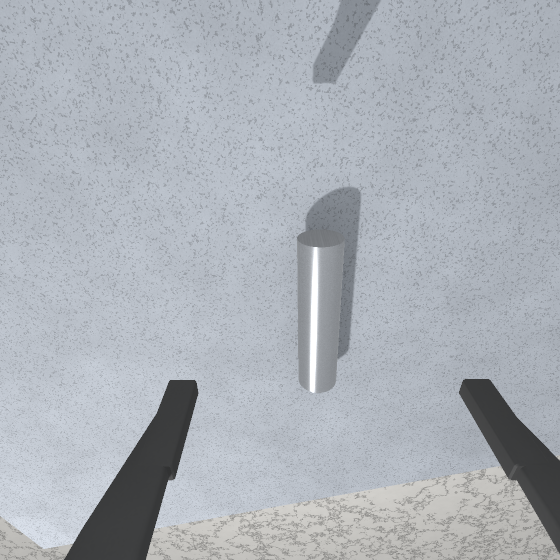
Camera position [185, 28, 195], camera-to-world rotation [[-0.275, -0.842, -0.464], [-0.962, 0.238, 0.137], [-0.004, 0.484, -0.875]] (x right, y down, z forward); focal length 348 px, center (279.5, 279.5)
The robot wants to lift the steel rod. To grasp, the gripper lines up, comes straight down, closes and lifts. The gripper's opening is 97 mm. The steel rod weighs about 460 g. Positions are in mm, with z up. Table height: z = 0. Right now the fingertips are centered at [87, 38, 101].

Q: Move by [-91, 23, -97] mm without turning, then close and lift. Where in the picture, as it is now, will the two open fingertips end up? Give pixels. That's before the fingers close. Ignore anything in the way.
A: [244, 380] and [374, 380]

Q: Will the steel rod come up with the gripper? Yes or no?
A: No

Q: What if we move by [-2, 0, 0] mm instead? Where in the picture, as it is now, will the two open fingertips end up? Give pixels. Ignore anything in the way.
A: [199, 390] and [460, 389]

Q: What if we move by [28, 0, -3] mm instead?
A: [167, 322] and [453, 321]

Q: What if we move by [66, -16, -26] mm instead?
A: [183, 185] and [468, 183]

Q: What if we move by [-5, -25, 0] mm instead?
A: [267, 383] and [531, 382]

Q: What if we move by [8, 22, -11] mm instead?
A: [144, 363] and [389, 362]

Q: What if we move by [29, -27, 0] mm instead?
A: [239, 306] and [542, 305]

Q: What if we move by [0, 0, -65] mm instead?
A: [223, 295] and [405, 294]
